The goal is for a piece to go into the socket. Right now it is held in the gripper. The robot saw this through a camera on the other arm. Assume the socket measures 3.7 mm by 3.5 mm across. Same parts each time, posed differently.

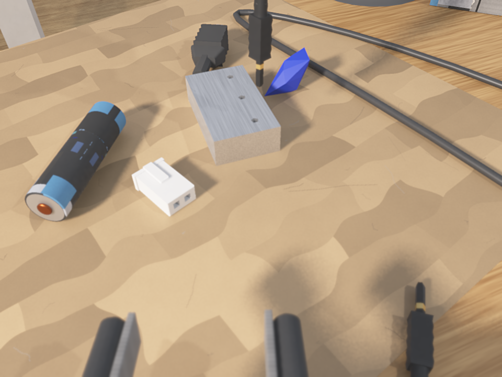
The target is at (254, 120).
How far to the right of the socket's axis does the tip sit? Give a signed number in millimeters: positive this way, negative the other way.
2.2
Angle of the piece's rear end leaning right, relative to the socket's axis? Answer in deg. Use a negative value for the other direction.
1.1
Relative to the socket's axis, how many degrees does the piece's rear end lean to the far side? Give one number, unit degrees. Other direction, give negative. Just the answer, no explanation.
0.5

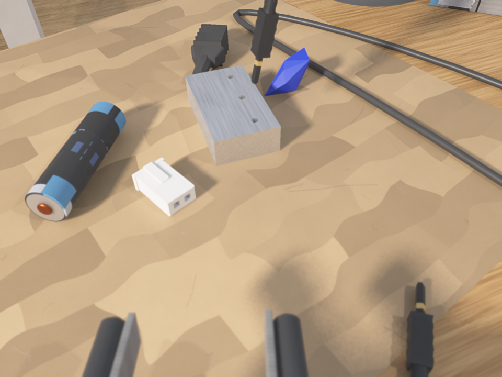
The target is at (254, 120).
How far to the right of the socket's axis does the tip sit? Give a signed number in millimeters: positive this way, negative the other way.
0.0
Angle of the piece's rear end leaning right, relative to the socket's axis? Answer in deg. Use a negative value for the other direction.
11.1
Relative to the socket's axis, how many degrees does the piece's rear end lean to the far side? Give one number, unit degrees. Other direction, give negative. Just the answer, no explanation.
4.7

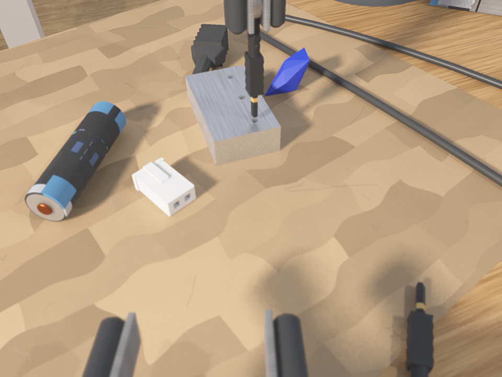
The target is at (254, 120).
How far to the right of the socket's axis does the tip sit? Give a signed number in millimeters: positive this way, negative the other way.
0.0
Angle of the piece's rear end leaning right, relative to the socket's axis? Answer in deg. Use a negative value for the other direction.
0.0
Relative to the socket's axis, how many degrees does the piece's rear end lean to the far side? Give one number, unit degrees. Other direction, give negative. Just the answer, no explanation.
0.0

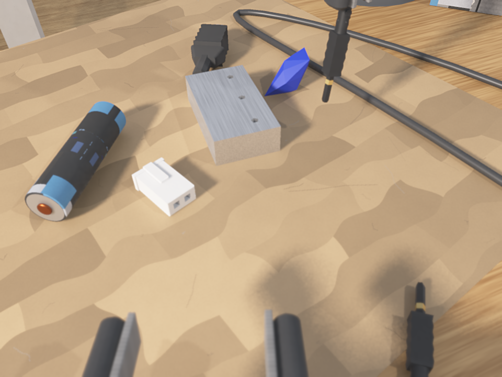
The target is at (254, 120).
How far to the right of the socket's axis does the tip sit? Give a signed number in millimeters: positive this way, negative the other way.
33.1
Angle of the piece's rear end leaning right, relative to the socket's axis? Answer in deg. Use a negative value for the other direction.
6.1
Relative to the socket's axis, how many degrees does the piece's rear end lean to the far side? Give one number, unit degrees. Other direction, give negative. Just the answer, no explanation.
10.5

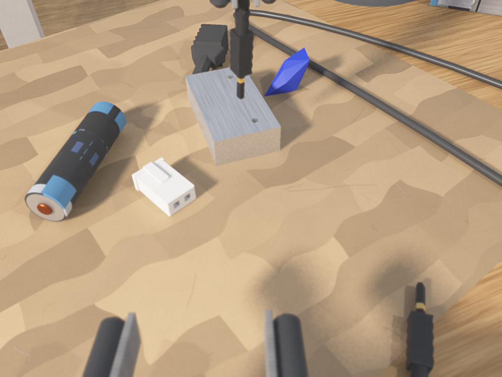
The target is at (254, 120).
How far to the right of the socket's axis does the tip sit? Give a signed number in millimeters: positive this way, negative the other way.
-6.4
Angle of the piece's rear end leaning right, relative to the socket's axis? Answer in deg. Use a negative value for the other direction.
2.7
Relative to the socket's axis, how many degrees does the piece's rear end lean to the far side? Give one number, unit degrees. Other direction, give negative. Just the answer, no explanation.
-5.7
